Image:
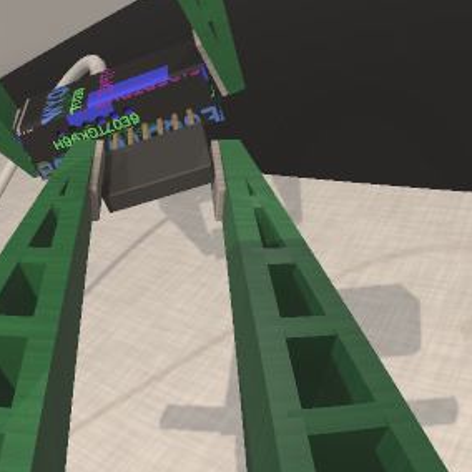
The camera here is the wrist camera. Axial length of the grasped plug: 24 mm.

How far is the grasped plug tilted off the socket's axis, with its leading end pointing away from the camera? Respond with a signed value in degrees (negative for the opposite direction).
-1.3

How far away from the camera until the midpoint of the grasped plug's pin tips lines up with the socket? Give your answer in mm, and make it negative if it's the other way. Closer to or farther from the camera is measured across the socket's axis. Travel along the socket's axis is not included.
3.8

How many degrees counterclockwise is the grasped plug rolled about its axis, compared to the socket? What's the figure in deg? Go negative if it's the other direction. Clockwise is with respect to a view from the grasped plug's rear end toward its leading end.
-2.3

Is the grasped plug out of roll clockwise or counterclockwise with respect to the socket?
Clockwise

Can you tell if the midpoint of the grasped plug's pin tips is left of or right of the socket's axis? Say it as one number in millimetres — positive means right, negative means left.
13.5

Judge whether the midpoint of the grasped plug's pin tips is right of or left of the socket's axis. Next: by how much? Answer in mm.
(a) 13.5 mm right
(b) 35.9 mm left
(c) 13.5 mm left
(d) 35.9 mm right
a

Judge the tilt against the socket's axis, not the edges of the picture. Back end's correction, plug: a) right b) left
b

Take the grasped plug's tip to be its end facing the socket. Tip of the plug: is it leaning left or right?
Left.

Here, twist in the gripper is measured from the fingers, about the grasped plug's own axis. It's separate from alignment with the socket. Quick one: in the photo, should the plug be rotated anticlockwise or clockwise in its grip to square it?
It should be rotated clockwise in its grip.

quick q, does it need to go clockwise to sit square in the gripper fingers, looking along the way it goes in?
yes

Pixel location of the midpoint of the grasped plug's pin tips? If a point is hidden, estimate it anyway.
(152, 122)

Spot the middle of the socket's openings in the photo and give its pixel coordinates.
(93, 122)

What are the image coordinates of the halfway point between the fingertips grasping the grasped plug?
(157, 156)

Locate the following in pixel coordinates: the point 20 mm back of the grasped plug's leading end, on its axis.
(158, 177)

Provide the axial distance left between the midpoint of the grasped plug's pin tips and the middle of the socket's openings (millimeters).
4.9 mm

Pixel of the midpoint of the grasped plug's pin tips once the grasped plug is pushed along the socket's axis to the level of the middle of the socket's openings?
(152, 112)
